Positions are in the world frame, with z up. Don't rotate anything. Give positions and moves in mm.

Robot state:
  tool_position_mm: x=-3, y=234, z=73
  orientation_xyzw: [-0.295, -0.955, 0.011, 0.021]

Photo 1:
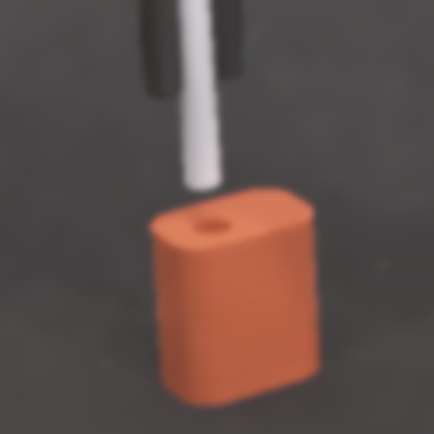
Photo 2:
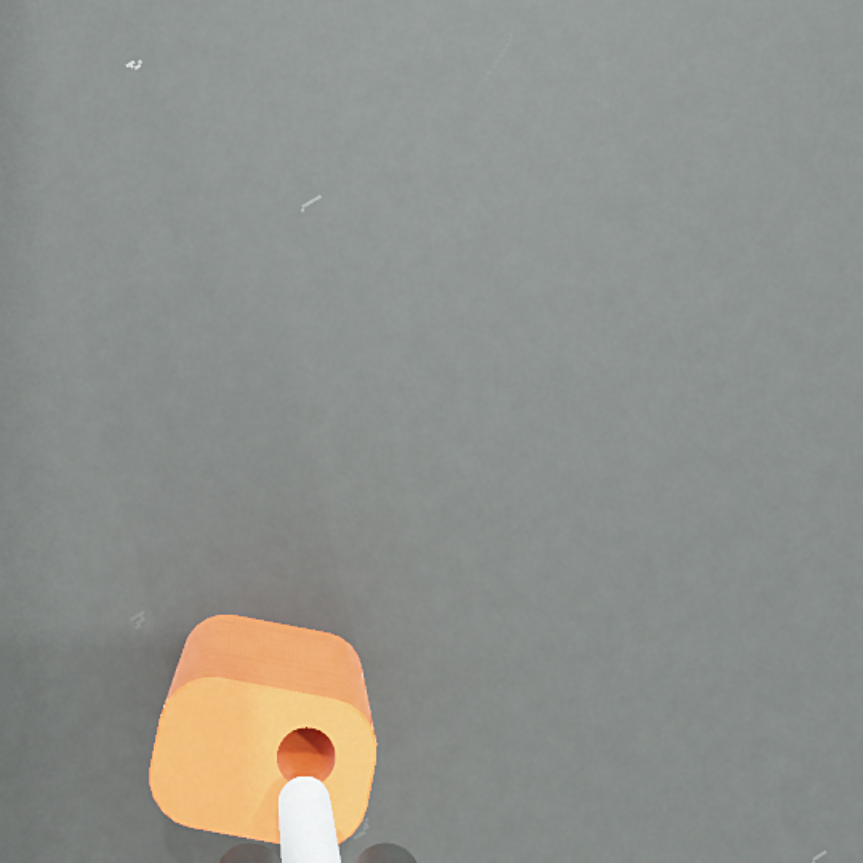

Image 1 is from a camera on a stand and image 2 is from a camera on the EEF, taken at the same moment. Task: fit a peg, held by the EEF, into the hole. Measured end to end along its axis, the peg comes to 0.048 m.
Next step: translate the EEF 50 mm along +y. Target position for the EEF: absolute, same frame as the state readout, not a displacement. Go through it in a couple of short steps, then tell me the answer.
Now at x=-3, y=234, z=73
Move by x=0, y=50, z=0
x: -3 + 0 = -3
y: 234 + 50 = 284
z: 73 + 0 = 73
=> x=-3, y=284, z=73
